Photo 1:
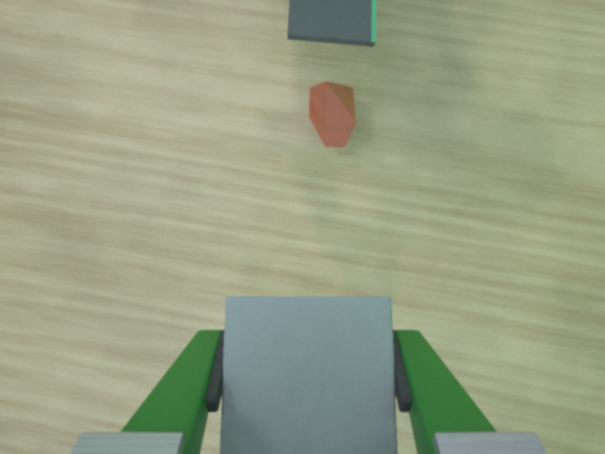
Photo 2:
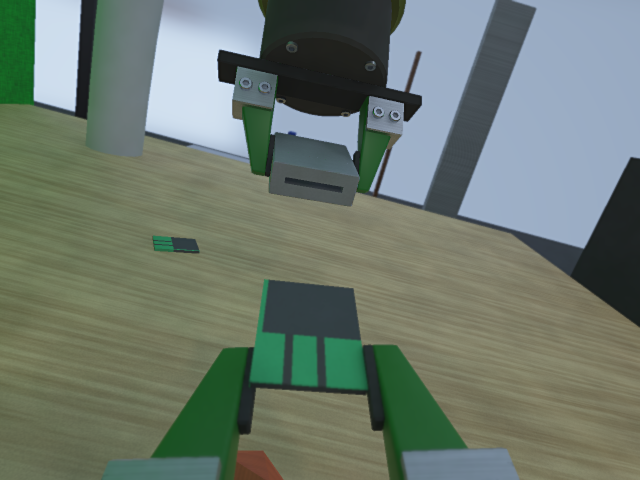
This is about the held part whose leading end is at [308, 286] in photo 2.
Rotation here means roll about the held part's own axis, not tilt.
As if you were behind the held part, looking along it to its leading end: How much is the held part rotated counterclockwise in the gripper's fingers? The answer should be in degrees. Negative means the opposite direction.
-8
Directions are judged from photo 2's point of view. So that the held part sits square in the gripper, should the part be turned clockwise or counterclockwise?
Counterclockwise
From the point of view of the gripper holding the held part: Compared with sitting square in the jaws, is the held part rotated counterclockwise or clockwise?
Clockwise
